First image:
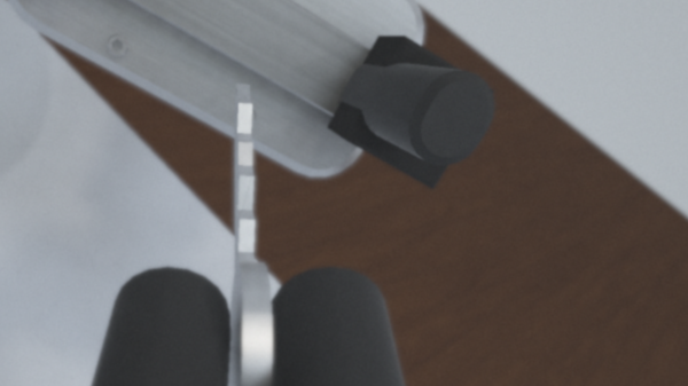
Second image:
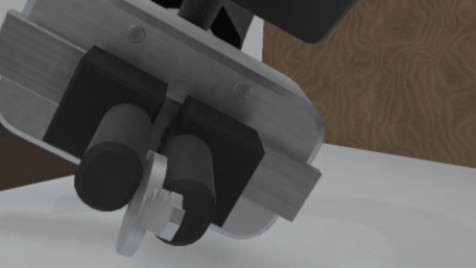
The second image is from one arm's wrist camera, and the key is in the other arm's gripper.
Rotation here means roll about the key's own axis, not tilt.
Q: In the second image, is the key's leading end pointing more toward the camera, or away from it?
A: Toward
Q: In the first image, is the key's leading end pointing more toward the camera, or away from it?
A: Away
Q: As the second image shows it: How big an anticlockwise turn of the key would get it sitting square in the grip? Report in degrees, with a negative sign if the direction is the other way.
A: -6
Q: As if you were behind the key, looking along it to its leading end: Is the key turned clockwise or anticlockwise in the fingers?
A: Clockwise
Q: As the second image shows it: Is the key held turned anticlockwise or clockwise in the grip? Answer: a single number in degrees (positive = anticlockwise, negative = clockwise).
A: 6
